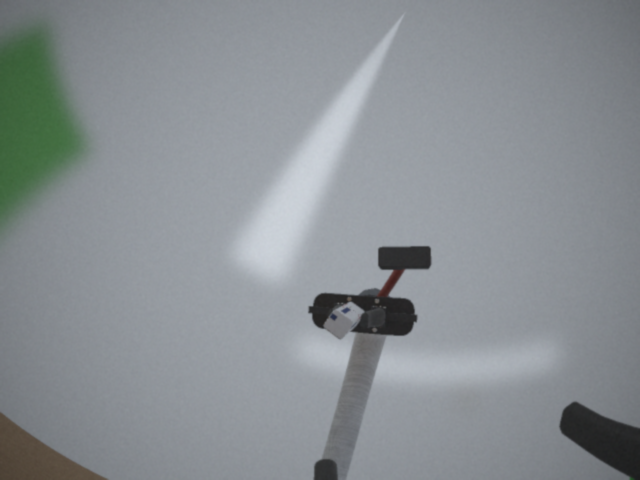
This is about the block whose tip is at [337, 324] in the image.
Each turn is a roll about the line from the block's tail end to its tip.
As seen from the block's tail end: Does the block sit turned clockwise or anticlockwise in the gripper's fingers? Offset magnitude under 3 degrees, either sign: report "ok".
anticlockwise
